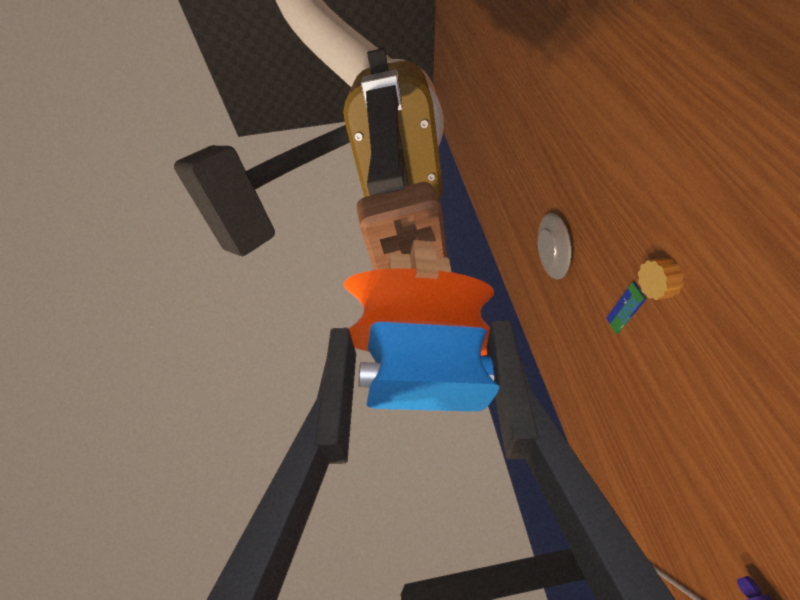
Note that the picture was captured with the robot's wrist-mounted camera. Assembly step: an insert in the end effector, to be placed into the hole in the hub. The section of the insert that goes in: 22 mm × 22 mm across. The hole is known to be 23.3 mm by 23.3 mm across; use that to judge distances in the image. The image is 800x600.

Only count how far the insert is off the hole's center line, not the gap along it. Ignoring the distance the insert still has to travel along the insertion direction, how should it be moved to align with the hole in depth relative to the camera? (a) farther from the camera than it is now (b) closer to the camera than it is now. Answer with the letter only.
a
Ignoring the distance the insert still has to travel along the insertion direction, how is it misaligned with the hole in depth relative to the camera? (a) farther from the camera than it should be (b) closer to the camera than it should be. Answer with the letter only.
b
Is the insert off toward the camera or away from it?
toward
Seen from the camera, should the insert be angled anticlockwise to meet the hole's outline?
Yes
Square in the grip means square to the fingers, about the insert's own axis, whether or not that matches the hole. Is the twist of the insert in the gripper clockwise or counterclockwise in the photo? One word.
clockwise
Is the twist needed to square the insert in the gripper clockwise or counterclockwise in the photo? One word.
counterclockwise
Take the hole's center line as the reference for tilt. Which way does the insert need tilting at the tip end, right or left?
Left
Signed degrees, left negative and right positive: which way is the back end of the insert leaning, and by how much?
-8°
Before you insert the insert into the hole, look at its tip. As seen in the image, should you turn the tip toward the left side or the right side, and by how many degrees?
The left side, 8 degrees
